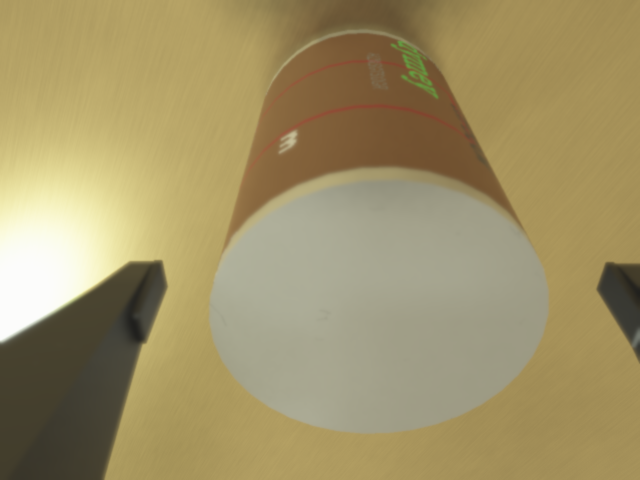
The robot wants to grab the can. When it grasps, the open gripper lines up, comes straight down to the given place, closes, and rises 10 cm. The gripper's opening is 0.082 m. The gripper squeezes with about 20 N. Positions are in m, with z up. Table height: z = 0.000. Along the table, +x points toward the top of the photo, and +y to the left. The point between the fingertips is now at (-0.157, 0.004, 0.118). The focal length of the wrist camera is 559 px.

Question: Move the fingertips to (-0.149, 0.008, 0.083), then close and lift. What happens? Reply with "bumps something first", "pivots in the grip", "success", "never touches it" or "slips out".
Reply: slips out

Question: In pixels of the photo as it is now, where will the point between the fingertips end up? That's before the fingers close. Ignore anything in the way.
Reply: (356, 154)

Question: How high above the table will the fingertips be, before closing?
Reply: 0.083 m

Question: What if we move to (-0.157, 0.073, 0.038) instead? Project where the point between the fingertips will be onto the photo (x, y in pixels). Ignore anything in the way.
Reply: (140, 113)

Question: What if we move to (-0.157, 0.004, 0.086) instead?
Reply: (371, 192)
